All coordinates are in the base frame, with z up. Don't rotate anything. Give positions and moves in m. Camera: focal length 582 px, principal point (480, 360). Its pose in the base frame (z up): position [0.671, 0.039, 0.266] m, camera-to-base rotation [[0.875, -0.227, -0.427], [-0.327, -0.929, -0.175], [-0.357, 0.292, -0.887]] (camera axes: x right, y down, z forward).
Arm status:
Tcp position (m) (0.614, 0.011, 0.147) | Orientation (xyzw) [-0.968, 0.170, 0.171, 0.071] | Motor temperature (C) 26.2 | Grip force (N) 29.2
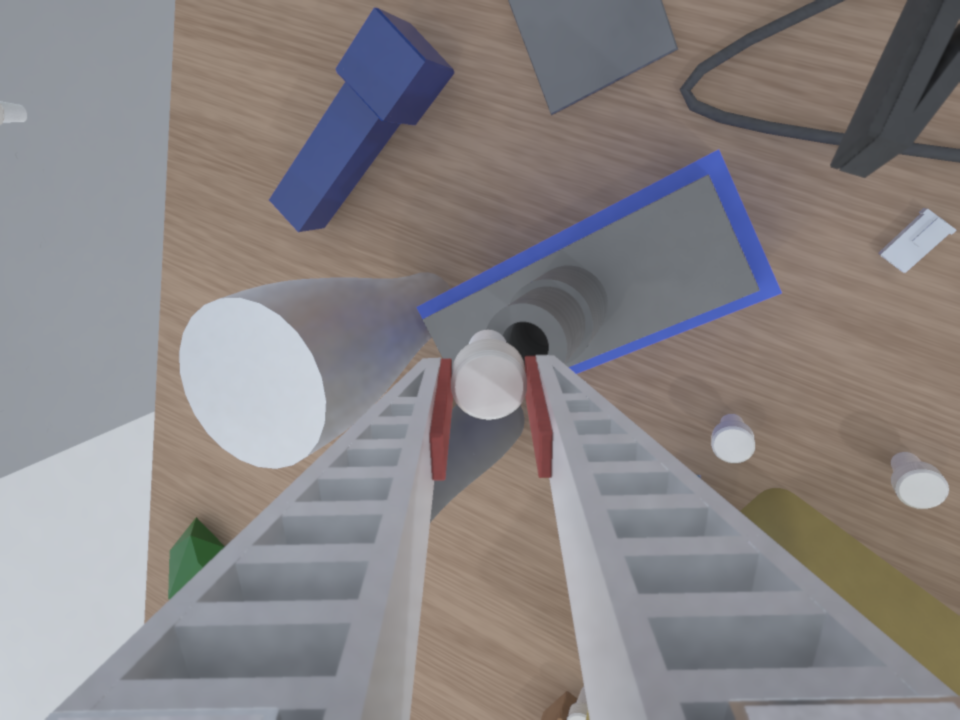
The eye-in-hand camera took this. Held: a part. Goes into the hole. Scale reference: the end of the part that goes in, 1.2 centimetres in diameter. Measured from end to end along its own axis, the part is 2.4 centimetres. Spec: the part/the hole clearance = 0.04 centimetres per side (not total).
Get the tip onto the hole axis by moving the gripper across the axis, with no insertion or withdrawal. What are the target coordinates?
(0.622, 0.008, 0.147)
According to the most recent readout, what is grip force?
29.2 N
